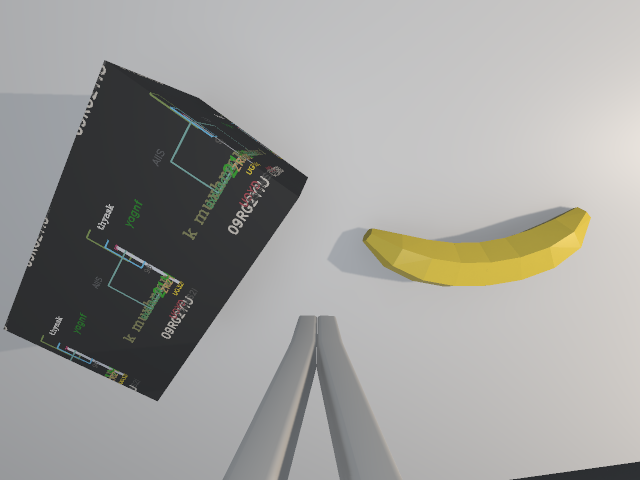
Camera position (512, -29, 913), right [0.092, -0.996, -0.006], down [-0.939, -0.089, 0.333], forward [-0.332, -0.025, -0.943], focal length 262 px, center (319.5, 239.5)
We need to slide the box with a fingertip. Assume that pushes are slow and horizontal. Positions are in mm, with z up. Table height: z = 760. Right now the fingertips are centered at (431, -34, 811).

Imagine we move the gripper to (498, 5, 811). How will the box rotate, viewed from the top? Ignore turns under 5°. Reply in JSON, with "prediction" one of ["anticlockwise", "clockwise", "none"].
{"prediction": "anticlockwise"}

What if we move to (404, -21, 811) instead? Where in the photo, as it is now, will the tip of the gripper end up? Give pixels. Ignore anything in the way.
(285, 371)

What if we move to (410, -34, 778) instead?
(315, 322)

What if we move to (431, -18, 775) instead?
(291, 288)

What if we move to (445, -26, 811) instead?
(301, 302)
